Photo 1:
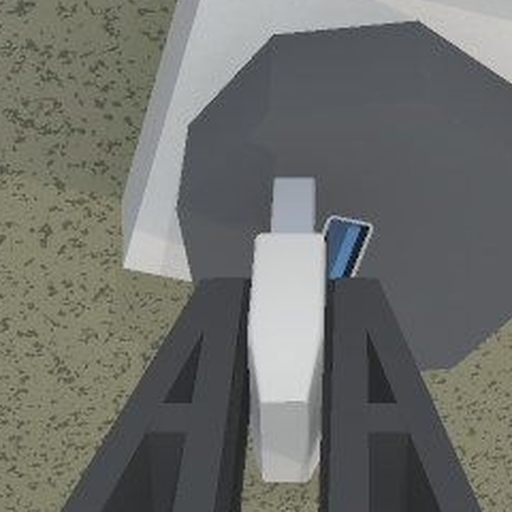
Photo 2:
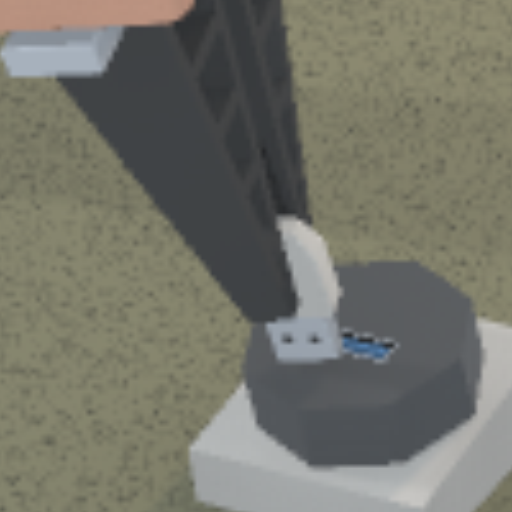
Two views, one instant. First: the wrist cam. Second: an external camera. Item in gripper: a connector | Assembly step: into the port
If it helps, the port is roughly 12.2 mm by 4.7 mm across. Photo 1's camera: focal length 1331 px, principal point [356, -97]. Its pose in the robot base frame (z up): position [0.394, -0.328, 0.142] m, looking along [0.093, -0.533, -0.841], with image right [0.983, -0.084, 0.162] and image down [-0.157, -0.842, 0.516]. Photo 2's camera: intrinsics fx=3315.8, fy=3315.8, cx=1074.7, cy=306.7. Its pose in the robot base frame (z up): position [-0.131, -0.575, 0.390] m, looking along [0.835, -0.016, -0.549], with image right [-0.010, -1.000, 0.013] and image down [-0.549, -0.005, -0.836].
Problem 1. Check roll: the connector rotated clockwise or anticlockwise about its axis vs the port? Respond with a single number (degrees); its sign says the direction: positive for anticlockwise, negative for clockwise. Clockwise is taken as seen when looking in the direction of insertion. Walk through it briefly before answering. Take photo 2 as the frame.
Across its tip, its midline runs from [281, 353] to [341, 352]
Matched to the port, that would run from [284, 347] to [338, 358]
So it's rolled about 17° anticlockwise
Answer: 17
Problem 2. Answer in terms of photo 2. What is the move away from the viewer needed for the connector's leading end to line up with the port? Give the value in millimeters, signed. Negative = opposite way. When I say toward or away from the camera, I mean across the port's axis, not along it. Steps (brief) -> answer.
Photo 2: tip at [311, 352], port at [361, 345]
Photo 1: tip at [295, 219], port at [336, 259]
Let g be the gap along the axis, d the offset away from photo 2's camera, and s the offset to the right in photo 2
s ≈ -9.4 mm
In photo 2 it looks 0.8 mm out along the axis: 0.76 g + 0.64 d + 0.01 s = 0.8
In photo 1 it looks -4.6 mm across the axis (right is positive): 0.92 d + 0.39 s = -4.6
Solving: g = 2.0 mm, d = -1.0 mm
Answer: 1.0
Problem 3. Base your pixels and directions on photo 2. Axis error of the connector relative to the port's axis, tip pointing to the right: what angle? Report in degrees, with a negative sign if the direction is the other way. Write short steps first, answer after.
Tip at [311, 352]
10 mm back along its center line: [298, 314]
If it were straight, that would be at [301, 313]
The difference has a component of 3.2 px to the left
At about 5.41 px/mm, that's 3.2 / 5.41 = 0.6 mm
Its tail end leans asin(0.6 / 10) = 3° that way, so its tip points to the right
Answer: 3
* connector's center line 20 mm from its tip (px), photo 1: [289, 348]
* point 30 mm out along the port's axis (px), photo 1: [338, 478]
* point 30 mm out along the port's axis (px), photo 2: [331, 226]
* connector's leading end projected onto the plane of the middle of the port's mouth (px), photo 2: [313, 360]
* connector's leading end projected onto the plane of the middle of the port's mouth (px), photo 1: [295, 207]
